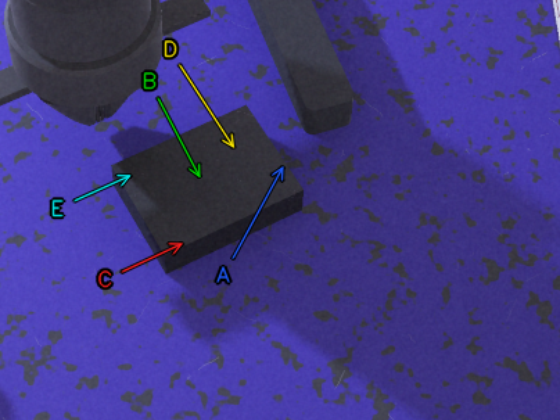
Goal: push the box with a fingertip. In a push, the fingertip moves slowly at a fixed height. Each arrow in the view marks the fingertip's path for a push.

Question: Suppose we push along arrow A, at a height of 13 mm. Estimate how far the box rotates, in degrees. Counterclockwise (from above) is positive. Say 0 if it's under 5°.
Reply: 27
